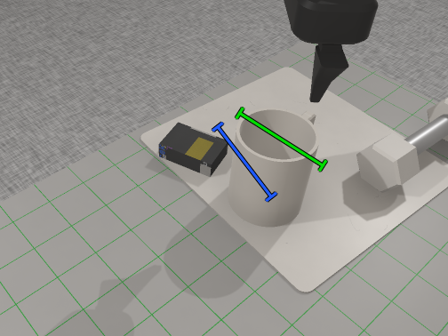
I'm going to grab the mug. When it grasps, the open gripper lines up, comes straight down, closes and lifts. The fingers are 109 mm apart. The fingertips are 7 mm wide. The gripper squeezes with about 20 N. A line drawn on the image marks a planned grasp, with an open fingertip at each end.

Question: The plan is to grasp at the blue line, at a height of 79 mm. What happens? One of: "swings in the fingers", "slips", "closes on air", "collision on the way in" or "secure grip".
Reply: slips
